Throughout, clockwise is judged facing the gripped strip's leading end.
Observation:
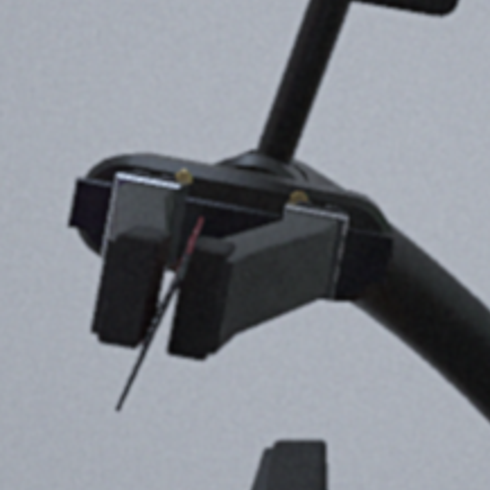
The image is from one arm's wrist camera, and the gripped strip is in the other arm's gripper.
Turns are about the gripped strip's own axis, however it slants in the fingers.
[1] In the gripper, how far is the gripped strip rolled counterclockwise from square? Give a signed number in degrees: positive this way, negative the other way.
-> -15
